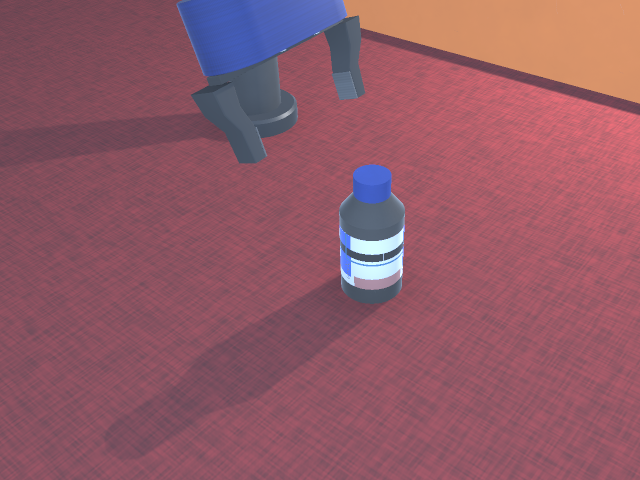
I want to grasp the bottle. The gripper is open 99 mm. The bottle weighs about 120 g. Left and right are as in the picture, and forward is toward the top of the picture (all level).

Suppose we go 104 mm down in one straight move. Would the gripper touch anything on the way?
No.
